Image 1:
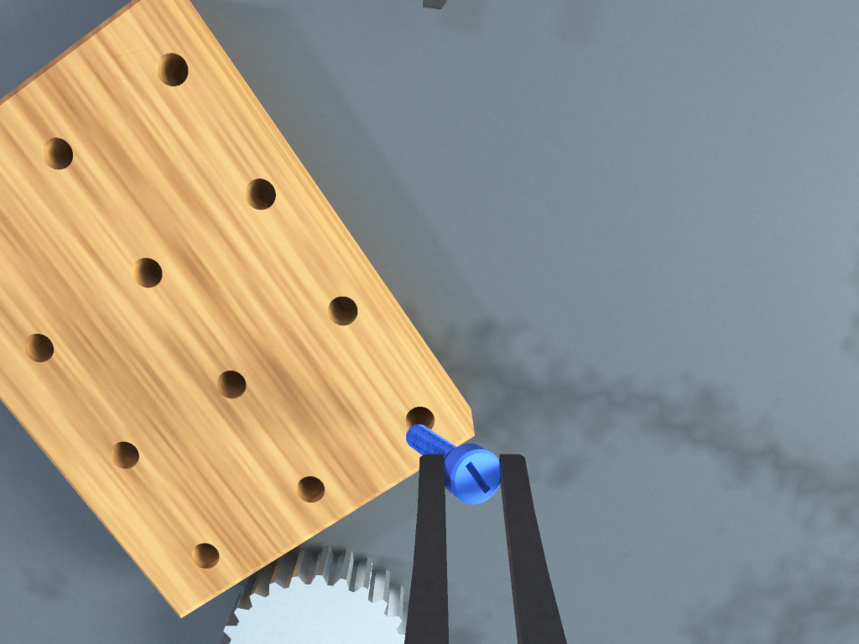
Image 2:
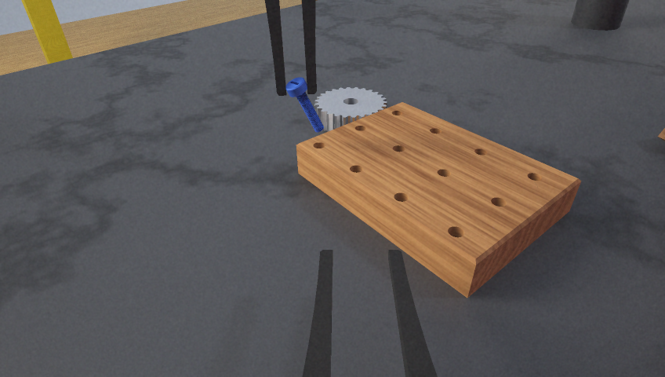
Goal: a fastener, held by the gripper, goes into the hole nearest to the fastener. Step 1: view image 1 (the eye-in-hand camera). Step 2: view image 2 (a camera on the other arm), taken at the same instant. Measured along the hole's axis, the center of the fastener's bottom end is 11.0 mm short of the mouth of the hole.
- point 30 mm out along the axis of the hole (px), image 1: [418, 468]
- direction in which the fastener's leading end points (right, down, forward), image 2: [0.38, 0.68, 0.63]
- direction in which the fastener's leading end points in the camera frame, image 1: [-0.39, -0.13, 0.91]
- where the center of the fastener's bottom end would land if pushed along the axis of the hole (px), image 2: [320, 145]
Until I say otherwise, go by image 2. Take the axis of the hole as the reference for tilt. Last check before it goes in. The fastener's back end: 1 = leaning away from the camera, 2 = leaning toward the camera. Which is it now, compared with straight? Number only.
2
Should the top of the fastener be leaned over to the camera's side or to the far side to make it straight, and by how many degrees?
To the far side, 6 degrees.
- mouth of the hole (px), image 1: [420, 420]
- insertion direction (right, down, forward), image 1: [0.00, -0.23, 0.97]
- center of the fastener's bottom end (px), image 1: [416, 435]
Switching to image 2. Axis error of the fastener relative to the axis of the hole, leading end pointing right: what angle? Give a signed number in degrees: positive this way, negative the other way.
+23
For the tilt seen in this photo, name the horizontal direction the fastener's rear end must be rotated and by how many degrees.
Right, 23°
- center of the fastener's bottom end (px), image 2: [319, 129]
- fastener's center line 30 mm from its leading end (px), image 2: [296, 87]
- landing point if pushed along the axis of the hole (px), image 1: [417, 419]
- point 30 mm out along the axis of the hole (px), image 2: [317, 98]
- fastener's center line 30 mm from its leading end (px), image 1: [471, 473]
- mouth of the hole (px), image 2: [319, 145]
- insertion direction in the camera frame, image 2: [0.01, 0.82, 0.58]
